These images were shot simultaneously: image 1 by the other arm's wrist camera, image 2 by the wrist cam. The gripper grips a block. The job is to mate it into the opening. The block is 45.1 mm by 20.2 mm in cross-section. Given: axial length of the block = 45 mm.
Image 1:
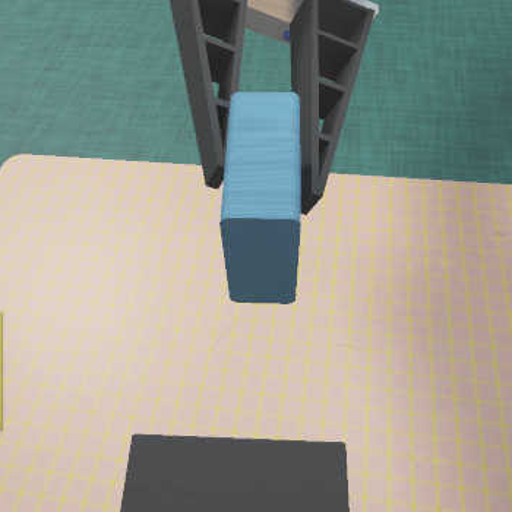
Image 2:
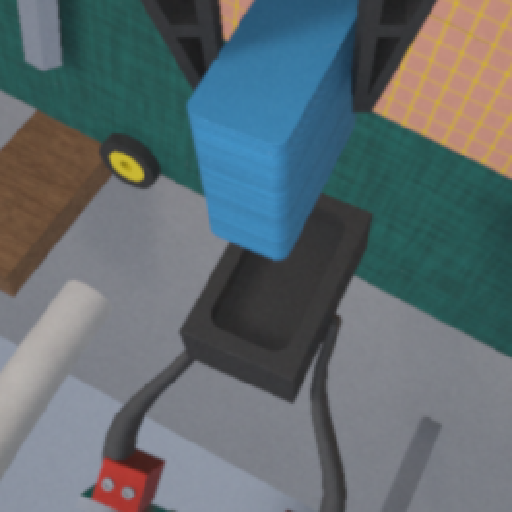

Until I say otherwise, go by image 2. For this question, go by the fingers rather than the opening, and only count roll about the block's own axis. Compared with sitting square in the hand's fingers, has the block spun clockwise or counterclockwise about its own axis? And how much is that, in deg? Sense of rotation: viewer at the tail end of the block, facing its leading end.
Clockwise, 25°
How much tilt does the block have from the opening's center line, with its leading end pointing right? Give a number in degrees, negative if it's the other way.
0
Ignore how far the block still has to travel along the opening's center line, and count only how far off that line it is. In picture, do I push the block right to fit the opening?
No
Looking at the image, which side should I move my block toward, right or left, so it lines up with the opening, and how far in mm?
Left, 2 mm
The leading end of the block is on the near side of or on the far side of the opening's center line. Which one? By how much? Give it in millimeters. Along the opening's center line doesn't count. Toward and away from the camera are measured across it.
Near side, 1 mm
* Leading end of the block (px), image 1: (261, 266)
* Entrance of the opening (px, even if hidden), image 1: (245, 474)
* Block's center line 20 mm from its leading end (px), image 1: (263, 208)
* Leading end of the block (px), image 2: (285, 174)
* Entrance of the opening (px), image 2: (280, 269)
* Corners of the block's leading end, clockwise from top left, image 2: (286, 94), (358, 120), (284, 263), (206, 232)
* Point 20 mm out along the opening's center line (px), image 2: (279, 238)
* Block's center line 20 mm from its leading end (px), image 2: (284, 123)
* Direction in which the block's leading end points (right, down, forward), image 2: [0.00, 0.43, 0.91]
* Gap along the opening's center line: 54 mm
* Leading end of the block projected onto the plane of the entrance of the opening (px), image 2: (285, 271)
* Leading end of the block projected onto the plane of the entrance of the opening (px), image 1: (253, 475)
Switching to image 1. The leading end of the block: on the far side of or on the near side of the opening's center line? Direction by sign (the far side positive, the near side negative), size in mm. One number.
0
